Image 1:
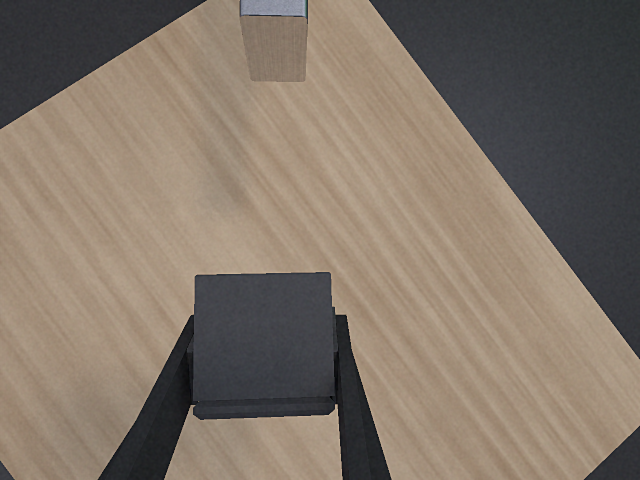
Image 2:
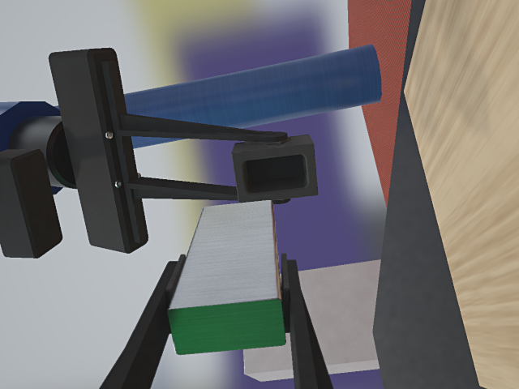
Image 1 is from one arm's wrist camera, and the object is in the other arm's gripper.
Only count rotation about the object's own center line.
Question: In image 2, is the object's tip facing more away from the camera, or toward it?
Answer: Away
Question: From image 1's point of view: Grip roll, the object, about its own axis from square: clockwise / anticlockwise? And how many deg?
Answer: Clockwise, 5.1°
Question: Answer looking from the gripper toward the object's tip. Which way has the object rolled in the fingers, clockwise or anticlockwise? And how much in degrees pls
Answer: Anticlockwise, 5.1°
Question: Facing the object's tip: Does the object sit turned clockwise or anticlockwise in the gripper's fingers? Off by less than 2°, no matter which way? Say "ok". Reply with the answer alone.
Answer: Clockwise
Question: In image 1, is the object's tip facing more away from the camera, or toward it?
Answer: Toward
